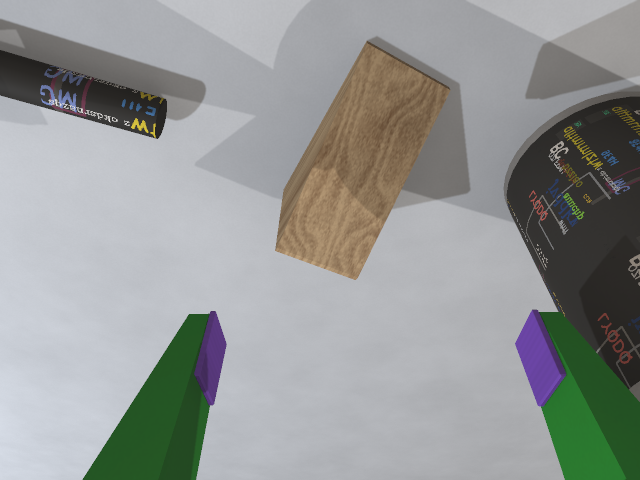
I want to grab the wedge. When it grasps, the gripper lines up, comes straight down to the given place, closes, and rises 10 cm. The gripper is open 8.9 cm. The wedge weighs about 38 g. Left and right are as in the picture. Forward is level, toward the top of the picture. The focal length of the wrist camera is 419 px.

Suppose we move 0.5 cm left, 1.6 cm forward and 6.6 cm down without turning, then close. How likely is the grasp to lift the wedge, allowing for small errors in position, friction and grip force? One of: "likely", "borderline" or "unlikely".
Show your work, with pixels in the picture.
Open fingertips: (233, 161) and (464, 157)
Their height above the table: 2.1 cm
Way in: clear.
The fingers overlap it by 0.9 cm from their tips.
They meet a corner or a slope.
That's too steep for friction to hold.
Answer: unlikely

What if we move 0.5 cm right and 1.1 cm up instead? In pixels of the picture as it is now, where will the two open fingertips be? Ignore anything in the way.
(231, 362) and (554, 361)

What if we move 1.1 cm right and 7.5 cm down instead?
(279, 182) and (489, 179)

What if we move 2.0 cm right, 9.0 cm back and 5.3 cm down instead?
(304, 343) and (470, 342)

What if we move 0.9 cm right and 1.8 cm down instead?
(258, 281) and (530, 279)
